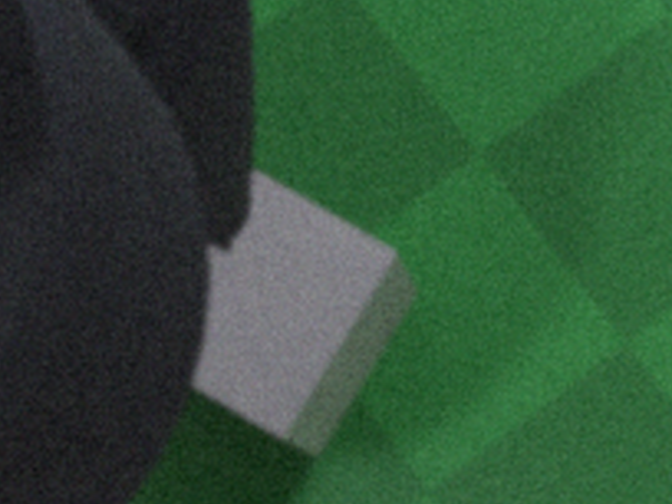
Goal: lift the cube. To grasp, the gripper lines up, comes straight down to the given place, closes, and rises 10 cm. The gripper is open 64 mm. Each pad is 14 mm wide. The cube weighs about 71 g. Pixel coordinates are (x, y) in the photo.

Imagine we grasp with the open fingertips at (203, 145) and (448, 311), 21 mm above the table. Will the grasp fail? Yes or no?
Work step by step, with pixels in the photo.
Way in: clear.
The fingers overlap it by 22 mm from their tips.
Width at the pads: 42 mm
Once gripped, the pads press on it head-on.
Weight: about 71 g
Center of mass: (268, 309), 20 mm horizontally from the middle of where it's gripped
The pads can hold that.
Answer: No
